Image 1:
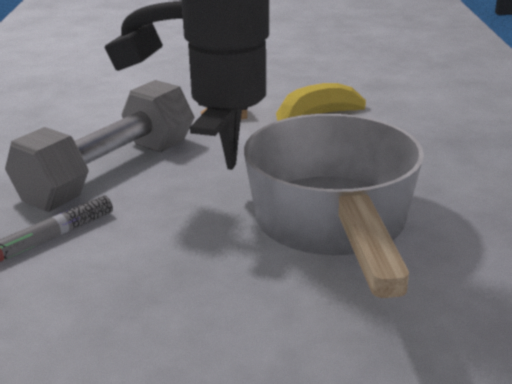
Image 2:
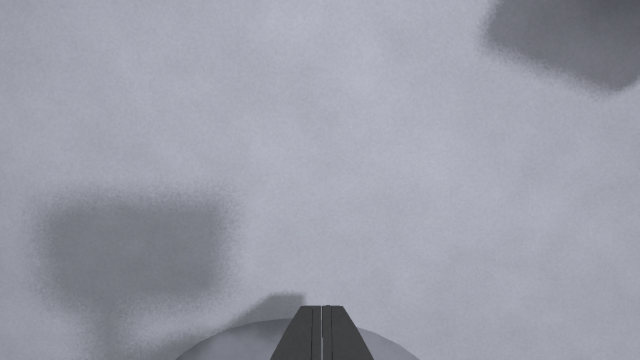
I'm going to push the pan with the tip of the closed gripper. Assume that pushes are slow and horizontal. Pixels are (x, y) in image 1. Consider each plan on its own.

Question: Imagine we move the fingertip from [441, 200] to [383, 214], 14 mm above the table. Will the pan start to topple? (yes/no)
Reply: no

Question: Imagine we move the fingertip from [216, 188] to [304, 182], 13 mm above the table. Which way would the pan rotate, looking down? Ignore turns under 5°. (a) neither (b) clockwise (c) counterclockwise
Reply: b

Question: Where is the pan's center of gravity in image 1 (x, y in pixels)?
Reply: [332, 193]

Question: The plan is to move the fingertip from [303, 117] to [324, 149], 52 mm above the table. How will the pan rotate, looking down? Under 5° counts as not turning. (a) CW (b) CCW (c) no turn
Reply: c

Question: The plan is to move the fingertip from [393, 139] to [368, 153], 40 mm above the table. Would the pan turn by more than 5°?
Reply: No.
